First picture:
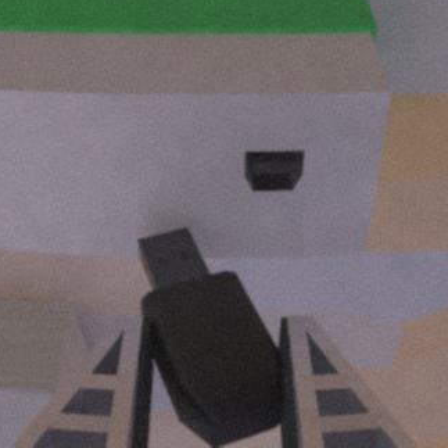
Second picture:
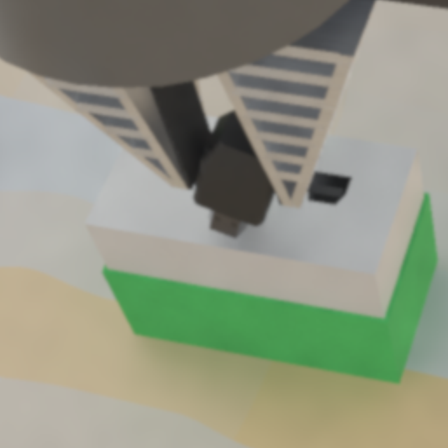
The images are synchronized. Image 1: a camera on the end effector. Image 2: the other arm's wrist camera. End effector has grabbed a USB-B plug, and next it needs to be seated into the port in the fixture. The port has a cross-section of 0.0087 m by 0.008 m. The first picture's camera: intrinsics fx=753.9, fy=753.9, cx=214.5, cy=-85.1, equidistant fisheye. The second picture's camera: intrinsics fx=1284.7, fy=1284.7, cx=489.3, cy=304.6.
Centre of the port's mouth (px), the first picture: (273, 171)
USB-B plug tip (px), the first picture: (162, 247)
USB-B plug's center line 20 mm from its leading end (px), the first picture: (208, 345)
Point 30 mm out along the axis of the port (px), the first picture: (289, 331)
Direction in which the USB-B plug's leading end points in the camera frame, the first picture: [-0.36, -0.39, 0.85]
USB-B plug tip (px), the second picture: (228, 219)
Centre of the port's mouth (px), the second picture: (327, 188)
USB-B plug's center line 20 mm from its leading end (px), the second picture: (241, 172)
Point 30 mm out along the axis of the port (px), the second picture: (304, 91)
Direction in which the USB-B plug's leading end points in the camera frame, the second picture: [-0.30, 0.40, 0.86]
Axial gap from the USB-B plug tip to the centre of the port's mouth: 0.26 cm
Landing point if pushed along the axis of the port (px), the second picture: (230, 227)
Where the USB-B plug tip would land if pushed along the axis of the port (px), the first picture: (163, 235)
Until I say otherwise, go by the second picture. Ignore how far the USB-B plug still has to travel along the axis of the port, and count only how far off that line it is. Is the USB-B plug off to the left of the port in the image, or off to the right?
It's off to the left.
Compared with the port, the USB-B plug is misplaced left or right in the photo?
Left
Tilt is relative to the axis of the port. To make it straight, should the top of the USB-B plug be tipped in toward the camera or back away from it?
It should be tipped 14 degrees back away from the camera.
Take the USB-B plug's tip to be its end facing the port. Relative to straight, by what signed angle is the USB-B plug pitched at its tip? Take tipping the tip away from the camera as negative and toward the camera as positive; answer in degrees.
-14°
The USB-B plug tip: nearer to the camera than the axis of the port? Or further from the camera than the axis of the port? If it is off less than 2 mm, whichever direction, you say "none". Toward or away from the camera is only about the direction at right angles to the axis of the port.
Nearer
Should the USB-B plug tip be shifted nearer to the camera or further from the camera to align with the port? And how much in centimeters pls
0.32 cm further
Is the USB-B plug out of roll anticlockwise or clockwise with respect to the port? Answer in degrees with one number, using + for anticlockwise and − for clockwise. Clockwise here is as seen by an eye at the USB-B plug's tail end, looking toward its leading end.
0
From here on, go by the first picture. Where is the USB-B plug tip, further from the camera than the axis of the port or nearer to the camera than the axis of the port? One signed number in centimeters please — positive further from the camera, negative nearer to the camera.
+1.37
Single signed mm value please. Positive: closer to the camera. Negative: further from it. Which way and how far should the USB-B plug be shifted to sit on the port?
13.7
